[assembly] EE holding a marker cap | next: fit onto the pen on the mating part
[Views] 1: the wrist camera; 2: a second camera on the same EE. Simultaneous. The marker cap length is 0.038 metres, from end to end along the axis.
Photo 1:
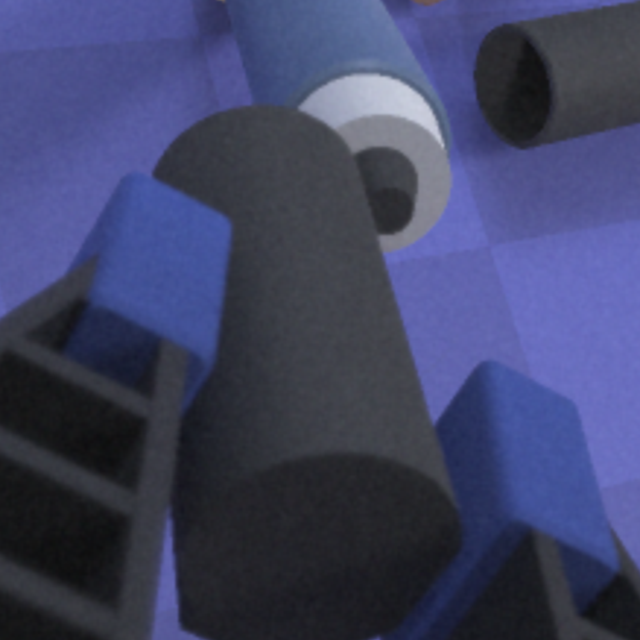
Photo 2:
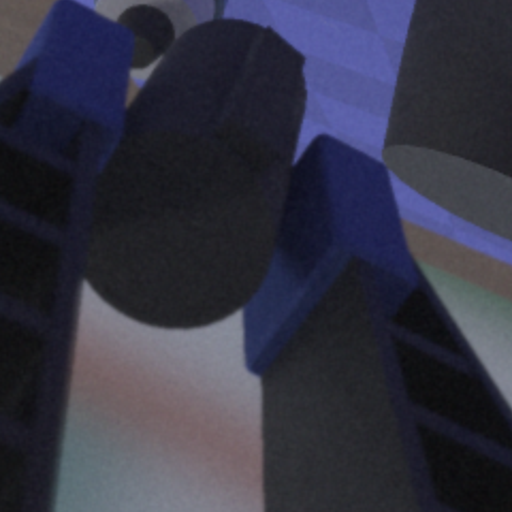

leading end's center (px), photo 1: [254, 193]
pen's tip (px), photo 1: [388, 211]
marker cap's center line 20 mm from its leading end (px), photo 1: [285, 357]
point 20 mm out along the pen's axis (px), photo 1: [437, 325]
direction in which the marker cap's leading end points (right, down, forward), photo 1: [-0.13, -0.52, 0.84]
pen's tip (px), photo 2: [135, 53]
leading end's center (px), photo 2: [230, 91]
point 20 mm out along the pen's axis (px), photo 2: [95, 145]
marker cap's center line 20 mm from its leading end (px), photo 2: [203, 153]
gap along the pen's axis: 2 mm
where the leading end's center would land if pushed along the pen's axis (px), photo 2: [232, 83]
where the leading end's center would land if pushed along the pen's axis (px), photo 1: [252, 184]
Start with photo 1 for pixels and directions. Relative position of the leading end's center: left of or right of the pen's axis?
left
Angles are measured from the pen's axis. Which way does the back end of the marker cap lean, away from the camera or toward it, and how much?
Away from the camera, 11 degrees.
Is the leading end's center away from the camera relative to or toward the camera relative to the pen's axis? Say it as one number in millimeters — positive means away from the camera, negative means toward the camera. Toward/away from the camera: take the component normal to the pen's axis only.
-6
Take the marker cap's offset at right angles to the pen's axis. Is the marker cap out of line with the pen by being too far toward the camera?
Yes
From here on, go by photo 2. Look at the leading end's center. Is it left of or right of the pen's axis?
right
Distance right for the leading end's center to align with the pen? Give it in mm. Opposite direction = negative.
-12
